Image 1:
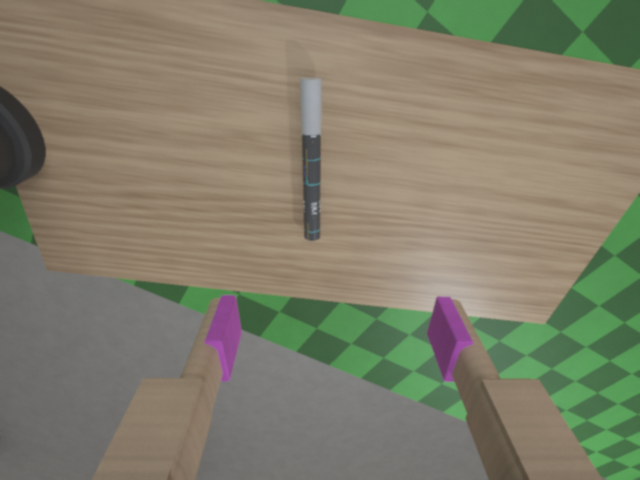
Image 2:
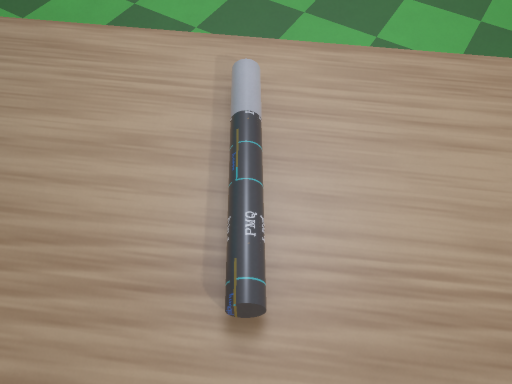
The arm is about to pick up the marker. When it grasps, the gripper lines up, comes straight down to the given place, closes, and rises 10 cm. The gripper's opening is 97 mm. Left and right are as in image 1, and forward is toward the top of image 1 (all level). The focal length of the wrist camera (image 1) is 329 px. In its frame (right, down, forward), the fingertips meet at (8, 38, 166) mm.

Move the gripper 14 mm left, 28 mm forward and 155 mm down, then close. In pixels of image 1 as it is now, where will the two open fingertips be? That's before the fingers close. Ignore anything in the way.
(255, 160) and (368, 161)

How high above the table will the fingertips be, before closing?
8 mm

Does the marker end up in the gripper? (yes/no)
yes
